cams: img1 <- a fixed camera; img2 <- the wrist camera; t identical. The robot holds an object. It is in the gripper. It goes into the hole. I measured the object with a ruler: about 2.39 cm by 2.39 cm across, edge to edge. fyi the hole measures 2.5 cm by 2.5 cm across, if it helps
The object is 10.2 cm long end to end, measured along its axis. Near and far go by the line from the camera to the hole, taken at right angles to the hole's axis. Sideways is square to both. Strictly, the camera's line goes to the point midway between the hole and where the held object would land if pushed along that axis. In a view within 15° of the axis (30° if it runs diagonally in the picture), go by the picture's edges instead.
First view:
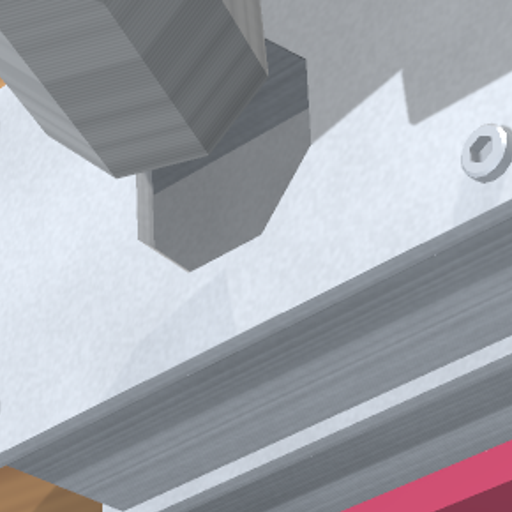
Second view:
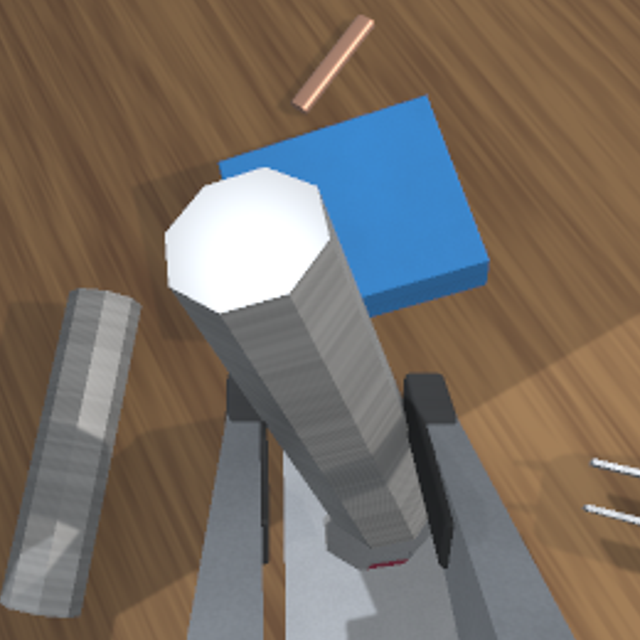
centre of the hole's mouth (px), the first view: [220, 151]
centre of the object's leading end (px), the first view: [152, 64]
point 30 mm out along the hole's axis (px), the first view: [5, 30]
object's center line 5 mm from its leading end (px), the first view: [135, 39]
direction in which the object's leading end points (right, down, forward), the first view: [0.30, 0.29, 0.91]
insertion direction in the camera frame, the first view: [0.67, 0.25, 0.70]
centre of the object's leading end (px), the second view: [381, 492]
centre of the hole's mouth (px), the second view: [375, 525]
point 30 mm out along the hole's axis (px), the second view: [348, 429]
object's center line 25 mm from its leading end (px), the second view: [358, 449]
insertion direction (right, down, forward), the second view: [0.28, 0.87, 0.40]
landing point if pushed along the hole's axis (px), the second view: [391, 531]
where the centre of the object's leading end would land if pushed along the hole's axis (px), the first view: [235, 113]

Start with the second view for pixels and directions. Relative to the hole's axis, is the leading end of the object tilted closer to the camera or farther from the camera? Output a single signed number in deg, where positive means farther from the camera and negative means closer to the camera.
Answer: 24

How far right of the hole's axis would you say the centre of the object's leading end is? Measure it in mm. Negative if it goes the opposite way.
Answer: 3.3

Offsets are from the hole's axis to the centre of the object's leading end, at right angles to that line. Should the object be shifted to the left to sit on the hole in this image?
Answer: Yes

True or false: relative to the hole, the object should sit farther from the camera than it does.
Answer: True

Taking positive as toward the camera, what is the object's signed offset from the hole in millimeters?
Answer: +2.8 mm

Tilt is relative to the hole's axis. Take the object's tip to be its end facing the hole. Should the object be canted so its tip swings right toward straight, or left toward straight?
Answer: Left

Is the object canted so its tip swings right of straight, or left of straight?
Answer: Right
